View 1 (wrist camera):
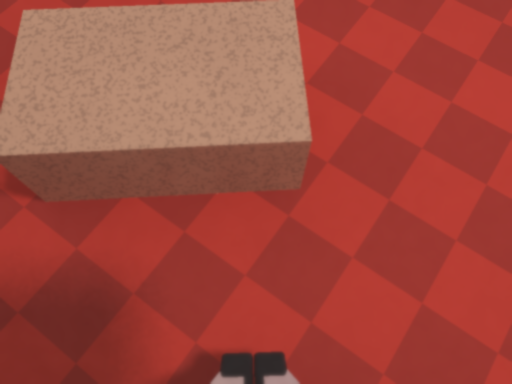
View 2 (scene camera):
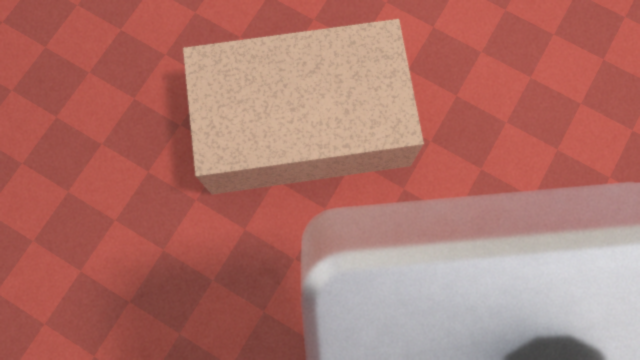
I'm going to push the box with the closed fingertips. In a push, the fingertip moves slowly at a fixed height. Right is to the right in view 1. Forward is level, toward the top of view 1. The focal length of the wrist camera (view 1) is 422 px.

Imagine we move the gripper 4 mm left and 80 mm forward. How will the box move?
It slides, and turns counterclockwise by about 40° (seen from above).

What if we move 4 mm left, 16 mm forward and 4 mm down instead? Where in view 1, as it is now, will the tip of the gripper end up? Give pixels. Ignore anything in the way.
[237, 295]

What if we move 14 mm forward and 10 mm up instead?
[253, 295]
